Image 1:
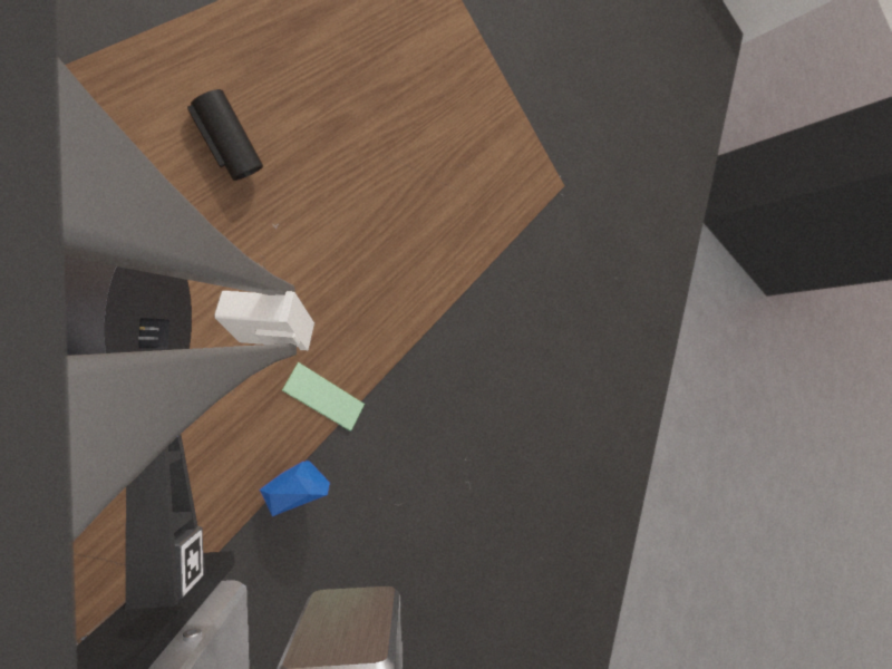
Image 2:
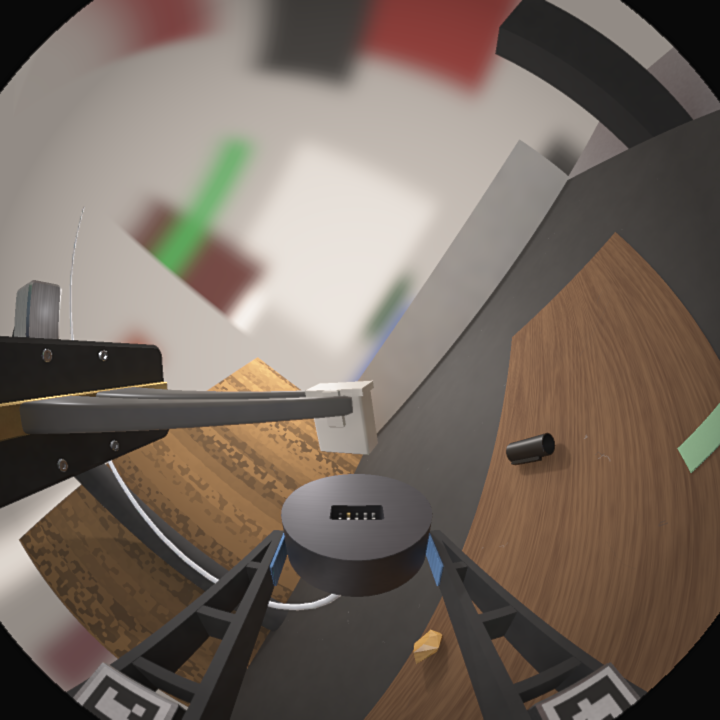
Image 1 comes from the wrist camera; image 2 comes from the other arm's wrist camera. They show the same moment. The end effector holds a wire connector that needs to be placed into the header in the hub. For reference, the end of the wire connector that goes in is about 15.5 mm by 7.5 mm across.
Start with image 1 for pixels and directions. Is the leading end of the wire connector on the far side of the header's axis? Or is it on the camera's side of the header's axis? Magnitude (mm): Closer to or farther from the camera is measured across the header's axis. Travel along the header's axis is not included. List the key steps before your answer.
Image 1: leading end at (230, 317), header at (154, 333)
Image 2: leading end at (349, 447), header at (356, 512)
Let g be the gap along the axis, d the offset away from image 1's camera, and s the offset downward in image 1
s ≈ -4.9 mm
In image 1 it looks 16.9 mm out along the axis: 0.91 g + 0.42 d + 0.01 s = 16.9
In image 2 it looks -2.2 mm across the axis (right is positive): 1.0 d + 0.01 s = -2.2
Solving: g = 19.6 mm, d = -2.2 mm
So: camera's side, 2.2 mm
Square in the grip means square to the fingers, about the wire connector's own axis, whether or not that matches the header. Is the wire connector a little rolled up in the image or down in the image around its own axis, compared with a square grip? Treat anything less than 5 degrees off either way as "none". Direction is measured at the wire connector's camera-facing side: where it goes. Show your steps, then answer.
Across its leading end, its midline runs from (226, 330) to (234, 304)
Square in the fingers, that would run from (229, 332) to (231, 302)
So it's rolled about 25° up in the image
So: up
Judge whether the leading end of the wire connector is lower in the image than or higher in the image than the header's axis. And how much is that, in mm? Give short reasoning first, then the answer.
Leading end at (230, 317), header at (154, 333)
Gap along the axis ≈ 19.7 mm
Pushed straight in, it lands at (151, 314)
Its miss has a component of 19.2 px up in the image
Scale that way ≈ 3.93 px/mm
Offset = 19.2 / 3.93 = 4.9 mm
So: higher, 4.9 mm
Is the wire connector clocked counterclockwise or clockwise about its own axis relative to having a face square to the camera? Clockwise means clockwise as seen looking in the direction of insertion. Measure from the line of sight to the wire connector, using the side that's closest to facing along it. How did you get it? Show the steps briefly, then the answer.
Across its leading end, its midline runs from (226, 330) to (234, 304)
Square to the camera, that would run from (229, 332) to (231, 302)
So it's rolled about 25° clockwise
So: clockwise
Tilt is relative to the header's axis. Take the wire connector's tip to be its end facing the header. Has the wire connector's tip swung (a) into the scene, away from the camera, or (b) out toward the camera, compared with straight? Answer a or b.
a
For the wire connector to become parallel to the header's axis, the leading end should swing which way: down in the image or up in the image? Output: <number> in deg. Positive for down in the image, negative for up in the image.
2
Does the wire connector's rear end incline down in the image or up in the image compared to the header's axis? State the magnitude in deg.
down, 2 degrees
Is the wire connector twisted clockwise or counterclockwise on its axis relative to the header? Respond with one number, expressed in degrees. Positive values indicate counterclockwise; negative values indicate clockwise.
-24
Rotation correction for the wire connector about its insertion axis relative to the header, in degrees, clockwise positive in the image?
-24
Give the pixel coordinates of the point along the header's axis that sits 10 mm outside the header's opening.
(194, 335)
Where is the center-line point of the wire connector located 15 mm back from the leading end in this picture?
(287, 321)
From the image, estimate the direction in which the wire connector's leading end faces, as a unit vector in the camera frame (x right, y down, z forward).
[-0.99, -0.07, 0.10]
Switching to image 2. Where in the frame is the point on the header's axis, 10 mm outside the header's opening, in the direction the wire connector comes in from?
(356, 484)
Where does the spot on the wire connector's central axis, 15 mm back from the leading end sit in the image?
(340, 398)
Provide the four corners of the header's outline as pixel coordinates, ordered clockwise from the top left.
(331, 504), (382, 504), (384, 519), (329, 519)
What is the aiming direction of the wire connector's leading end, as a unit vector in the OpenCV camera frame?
[0.15, 0.98, 0.11]
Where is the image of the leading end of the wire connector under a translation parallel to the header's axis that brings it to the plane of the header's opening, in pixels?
(349, 503)
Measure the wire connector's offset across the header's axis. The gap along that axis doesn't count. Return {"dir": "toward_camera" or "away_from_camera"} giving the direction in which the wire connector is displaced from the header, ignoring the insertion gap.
{"dir": "away_from_camera"}
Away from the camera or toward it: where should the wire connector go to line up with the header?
Toward it
